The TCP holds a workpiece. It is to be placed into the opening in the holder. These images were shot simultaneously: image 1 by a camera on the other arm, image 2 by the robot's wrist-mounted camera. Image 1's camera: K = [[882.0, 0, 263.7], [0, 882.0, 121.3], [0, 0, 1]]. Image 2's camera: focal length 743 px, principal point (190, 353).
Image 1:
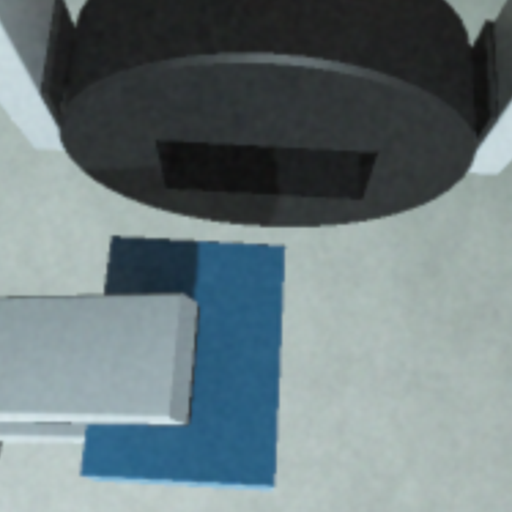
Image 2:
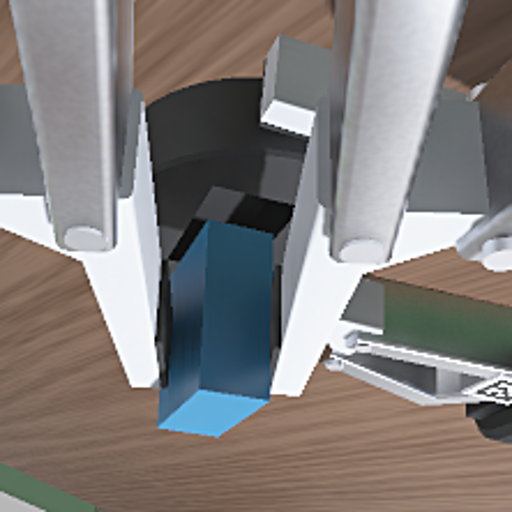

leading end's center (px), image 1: (200, 252)
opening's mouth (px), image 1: (265, 171)
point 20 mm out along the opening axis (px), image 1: (257, 311)
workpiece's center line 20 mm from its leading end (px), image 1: (187, 398)
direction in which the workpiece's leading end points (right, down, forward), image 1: [0.05, -0.90, 0.43]
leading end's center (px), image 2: (217, 257)
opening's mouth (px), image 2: (229, 235)
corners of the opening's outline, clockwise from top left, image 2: (213, 185), (302, 206), (243, 275), (166, 259)
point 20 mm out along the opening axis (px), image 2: (226, 325)
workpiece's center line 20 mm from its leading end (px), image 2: (212, 358)
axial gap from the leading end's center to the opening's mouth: 10.8 mm
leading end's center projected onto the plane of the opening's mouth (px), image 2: (219, 207)
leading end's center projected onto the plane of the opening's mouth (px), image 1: (206, 182)
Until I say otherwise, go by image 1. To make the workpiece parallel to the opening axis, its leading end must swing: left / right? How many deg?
0 deg
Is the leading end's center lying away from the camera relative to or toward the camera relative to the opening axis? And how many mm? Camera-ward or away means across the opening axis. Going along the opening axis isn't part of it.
away, 5.6 mm
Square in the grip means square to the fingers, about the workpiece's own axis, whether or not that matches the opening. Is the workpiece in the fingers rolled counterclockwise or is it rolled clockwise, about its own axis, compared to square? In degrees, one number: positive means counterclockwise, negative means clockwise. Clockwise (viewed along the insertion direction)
-19
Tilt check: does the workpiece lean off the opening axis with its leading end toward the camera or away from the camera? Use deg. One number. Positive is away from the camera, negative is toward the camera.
0
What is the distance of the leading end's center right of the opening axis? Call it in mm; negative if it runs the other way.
-8.4
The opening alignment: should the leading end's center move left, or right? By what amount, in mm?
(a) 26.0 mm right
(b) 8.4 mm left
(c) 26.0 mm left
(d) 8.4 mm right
d
